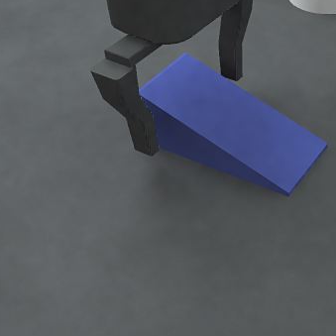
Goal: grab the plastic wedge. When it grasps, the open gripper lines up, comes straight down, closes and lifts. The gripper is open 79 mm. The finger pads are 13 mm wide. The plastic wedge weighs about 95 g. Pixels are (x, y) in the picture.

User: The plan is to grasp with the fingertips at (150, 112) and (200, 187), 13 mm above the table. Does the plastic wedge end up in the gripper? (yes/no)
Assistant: no
